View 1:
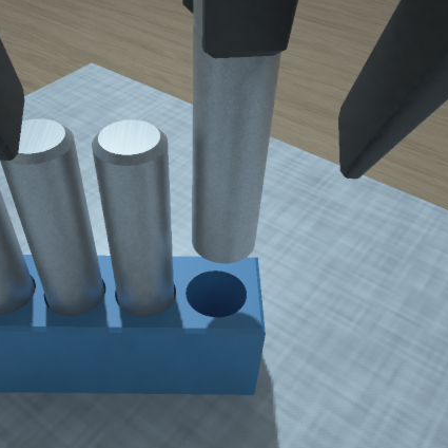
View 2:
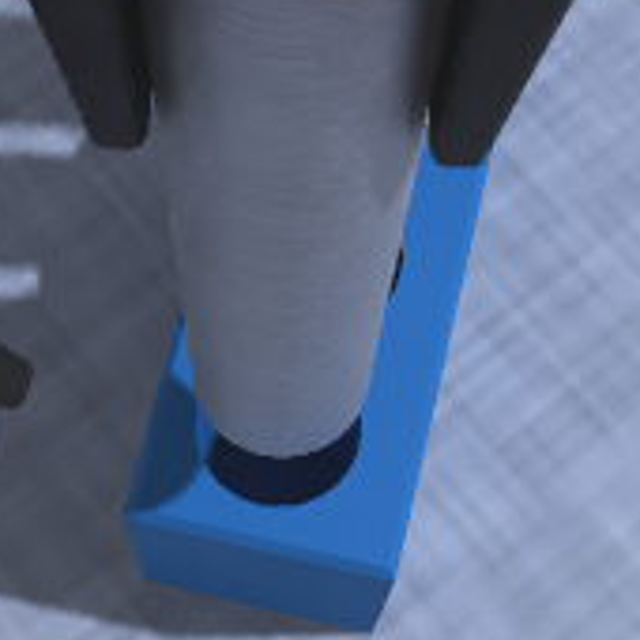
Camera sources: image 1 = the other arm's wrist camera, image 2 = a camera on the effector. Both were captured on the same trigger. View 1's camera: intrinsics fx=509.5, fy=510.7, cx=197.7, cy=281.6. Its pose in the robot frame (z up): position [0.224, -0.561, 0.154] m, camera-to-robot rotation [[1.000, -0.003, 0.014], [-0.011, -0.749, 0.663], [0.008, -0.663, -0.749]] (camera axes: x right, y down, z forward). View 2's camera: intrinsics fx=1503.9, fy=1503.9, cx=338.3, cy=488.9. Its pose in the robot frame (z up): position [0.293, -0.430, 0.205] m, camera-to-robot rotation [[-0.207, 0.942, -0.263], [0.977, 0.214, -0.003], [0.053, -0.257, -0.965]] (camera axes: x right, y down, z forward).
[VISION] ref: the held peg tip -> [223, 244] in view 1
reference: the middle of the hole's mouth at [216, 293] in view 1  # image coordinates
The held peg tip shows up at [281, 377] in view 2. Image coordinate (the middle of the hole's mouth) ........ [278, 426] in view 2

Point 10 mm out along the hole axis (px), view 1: [217, 274]

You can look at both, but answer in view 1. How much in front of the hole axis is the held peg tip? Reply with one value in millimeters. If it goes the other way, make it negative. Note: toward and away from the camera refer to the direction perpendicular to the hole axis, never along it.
-0.4

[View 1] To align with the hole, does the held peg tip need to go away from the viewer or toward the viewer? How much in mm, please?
Toward, 0.4 mm
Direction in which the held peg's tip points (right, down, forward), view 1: [-0.01, 0.66, 0.75]
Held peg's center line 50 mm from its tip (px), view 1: [233, 104]
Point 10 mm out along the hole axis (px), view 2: [279, 403]
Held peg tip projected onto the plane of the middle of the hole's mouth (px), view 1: [220, 292]
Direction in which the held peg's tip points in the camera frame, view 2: [-0.05, 0.25, 0.97]
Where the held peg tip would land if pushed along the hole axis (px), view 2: [278, 437]
